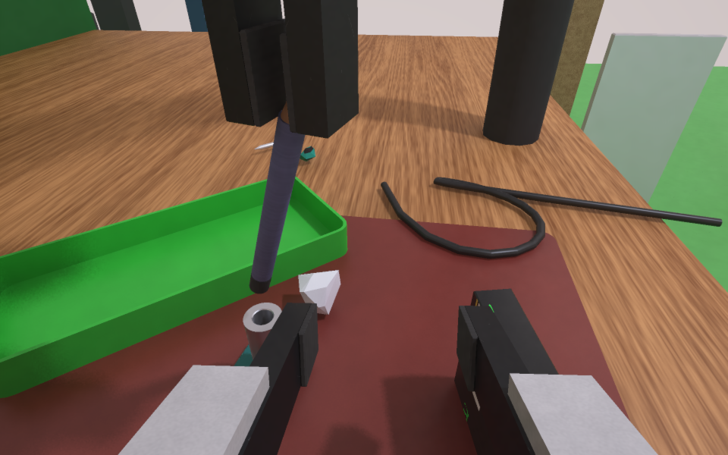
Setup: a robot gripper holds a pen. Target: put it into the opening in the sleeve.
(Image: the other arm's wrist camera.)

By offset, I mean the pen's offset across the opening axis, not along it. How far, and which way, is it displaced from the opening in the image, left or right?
1.1 mm right
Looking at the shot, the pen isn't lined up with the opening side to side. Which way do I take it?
Left
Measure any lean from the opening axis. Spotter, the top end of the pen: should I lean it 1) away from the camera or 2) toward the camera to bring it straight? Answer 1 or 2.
1
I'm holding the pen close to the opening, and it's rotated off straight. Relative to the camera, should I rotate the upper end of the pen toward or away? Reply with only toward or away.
away
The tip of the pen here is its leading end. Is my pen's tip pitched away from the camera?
Yes.
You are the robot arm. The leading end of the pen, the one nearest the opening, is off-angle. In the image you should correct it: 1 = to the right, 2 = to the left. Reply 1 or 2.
1
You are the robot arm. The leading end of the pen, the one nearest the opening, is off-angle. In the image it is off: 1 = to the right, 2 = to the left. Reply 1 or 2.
2
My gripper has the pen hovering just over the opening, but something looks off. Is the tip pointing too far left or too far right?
Too far left.
